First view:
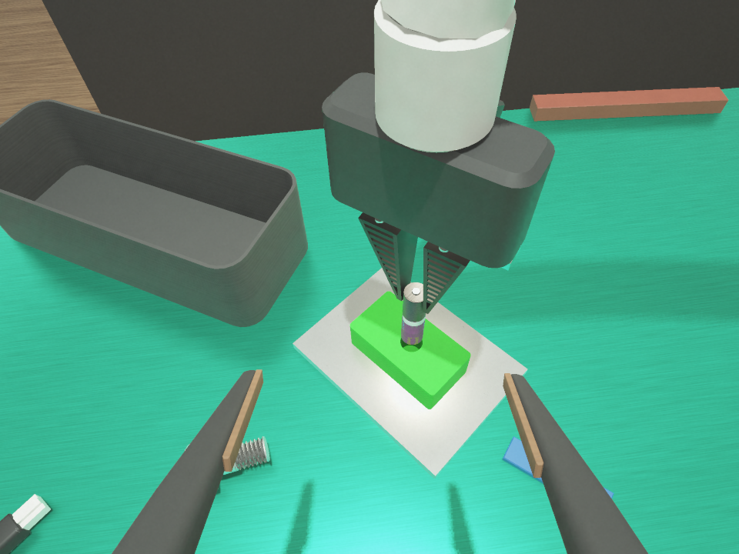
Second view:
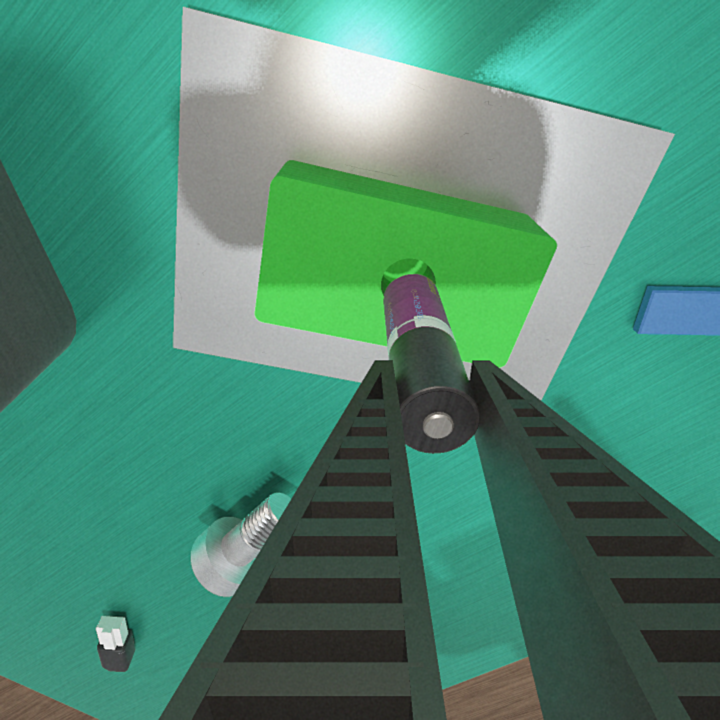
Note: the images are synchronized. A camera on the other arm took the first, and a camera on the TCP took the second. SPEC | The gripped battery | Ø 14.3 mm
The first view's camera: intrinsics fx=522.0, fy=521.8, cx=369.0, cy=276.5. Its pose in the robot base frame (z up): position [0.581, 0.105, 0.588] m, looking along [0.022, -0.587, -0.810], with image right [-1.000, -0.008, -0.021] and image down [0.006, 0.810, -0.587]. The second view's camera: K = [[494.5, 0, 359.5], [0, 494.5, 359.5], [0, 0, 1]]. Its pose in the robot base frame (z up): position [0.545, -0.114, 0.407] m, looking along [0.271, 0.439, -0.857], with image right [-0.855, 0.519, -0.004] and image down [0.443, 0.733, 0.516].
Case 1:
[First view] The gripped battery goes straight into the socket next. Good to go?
Yes. It's lined up and straight, so push it straight in.
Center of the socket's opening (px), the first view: (411, 342)
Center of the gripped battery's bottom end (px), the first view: (411, 335)
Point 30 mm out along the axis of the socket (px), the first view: (413, 318)
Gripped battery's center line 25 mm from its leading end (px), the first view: (413, 315)
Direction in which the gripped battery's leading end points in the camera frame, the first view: [0.02, 0.58, 0.81]
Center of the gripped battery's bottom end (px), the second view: (411, 299)
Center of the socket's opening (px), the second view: (408, 284)
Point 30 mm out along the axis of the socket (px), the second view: (419, 338)
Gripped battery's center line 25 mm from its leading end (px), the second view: (421, 348)
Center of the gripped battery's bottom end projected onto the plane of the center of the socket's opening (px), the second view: (408, 285)
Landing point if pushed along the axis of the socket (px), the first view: (411, 342)
